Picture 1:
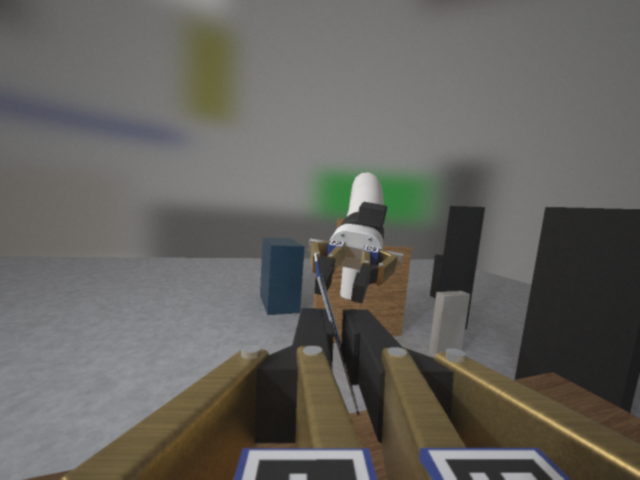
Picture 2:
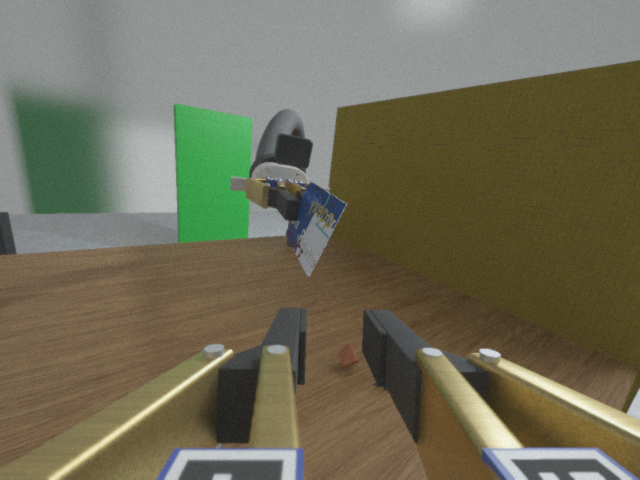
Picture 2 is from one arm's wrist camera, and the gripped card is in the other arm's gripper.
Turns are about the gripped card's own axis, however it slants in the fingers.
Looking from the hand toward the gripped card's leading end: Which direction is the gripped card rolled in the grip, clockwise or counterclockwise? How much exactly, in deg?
18° counterclockwise
